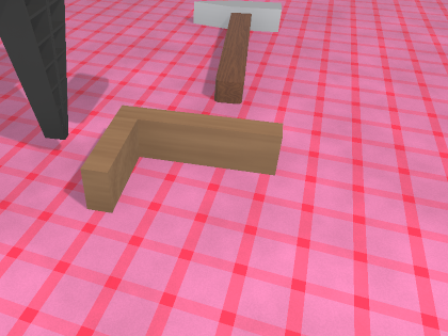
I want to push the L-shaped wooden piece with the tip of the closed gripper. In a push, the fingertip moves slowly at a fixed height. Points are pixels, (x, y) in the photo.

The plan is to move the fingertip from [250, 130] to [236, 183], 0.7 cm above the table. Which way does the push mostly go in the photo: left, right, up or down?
down

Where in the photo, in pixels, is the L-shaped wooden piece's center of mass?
[169, 146]

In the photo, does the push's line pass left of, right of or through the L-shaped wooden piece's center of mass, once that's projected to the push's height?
Right of it

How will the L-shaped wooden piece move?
It slides, and turns clockwise by about 35° (seen from above).
